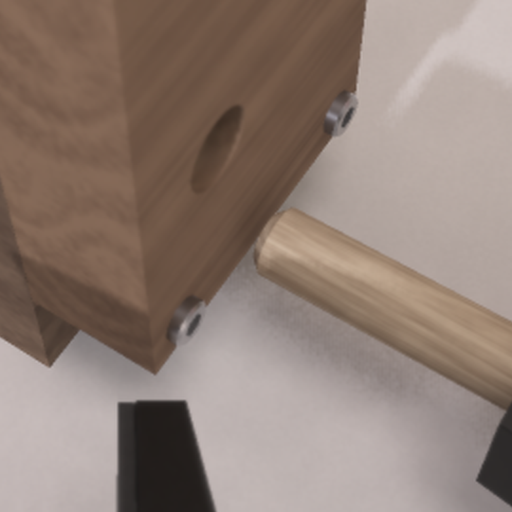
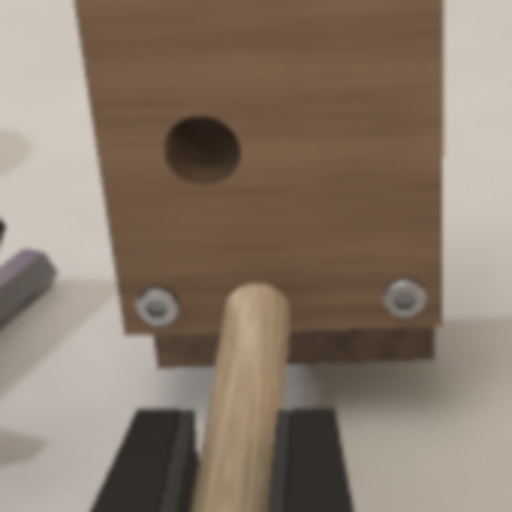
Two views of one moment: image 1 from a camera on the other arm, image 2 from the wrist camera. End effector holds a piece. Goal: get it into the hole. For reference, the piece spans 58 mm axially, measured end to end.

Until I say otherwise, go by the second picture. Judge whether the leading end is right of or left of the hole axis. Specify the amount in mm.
11 mm right
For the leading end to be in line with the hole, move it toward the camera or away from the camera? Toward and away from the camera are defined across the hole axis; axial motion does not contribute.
toward
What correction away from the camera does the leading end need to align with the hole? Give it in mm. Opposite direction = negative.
-21
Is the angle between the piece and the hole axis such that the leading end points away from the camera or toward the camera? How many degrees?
0°
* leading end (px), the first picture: [267, 236]
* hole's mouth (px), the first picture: [218, 149]
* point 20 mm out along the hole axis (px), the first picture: [392, 239]
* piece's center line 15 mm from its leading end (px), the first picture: [380, 297]
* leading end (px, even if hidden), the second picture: [258, 306]
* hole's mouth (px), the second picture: [202, 151]
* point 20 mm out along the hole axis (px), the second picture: [183, 222]
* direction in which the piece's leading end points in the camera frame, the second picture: [0.00, -0.46, 0.89]
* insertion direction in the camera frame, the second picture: [0.00, -0.46, 0.89]
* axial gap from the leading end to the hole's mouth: 3 mm
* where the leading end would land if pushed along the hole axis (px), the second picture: [259, 296]
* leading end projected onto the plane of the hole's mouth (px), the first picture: [248, 225]
